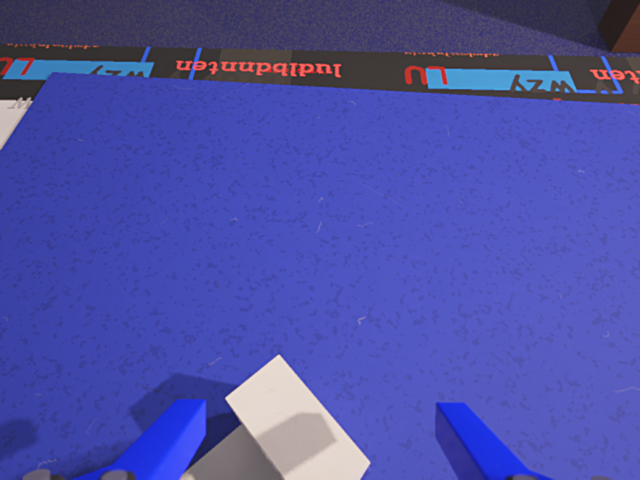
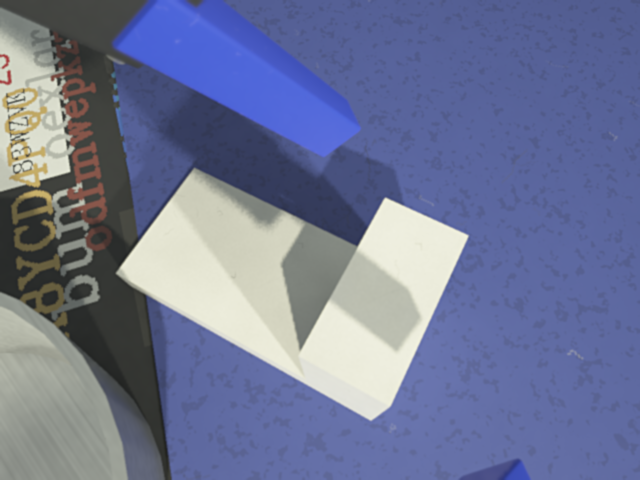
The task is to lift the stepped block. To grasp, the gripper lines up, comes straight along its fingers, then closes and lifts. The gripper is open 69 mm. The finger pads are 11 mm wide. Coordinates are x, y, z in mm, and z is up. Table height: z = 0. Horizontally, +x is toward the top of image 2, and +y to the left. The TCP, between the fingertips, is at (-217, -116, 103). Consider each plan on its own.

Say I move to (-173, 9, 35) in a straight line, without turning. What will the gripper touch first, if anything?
The pan

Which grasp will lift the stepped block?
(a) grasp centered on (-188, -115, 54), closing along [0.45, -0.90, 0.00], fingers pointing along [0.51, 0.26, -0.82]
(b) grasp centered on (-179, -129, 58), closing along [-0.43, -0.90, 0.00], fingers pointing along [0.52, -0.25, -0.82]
(b)

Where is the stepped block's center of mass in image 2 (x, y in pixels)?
(314, 296)
